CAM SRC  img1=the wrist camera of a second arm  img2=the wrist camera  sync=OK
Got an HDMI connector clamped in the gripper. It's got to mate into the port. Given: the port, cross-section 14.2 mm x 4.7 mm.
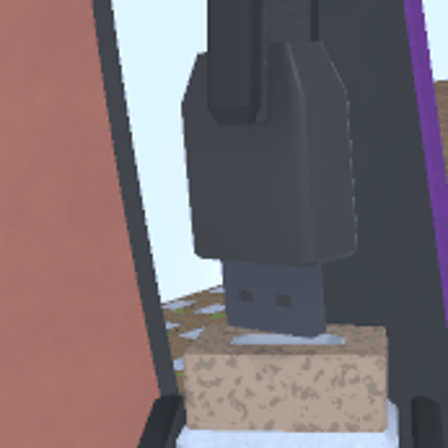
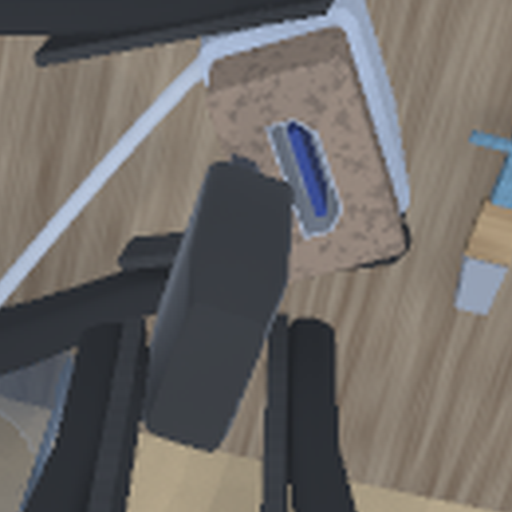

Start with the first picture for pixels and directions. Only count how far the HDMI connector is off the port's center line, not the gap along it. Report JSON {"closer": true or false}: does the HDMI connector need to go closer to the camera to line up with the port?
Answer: {"closer": false}

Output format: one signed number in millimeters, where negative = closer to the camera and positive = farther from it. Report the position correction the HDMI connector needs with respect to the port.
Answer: 8.7

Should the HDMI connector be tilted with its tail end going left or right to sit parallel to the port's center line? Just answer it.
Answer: Right

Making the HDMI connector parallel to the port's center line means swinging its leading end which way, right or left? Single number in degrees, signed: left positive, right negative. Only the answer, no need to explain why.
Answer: 3.8

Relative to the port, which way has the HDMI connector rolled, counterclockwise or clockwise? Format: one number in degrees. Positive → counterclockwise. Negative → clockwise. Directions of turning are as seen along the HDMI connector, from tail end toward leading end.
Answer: -36.2

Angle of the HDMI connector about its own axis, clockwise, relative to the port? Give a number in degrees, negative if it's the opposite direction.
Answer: 36.2
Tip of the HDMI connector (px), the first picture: [280, 328]
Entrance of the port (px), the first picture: [289, 339]
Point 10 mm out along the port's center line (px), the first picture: [287, 264]
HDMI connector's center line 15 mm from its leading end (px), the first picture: [269, 206]
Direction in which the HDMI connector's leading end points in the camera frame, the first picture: [0.06, 0.98, 0.19]
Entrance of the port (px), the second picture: [307, 178]
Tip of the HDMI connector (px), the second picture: [232, 213]
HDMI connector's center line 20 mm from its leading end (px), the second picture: [216, 303]
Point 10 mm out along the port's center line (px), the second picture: [309, 222]
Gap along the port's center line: 3.7 mm
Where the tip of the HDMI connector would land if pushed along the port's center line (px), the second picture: [233, 197]
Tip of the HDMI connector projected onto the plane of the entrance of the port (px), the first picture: [281, 357]

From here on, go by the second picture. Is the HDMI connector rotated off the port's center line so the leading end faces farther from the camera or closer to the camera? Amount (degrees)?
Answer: 3.1 deg farther
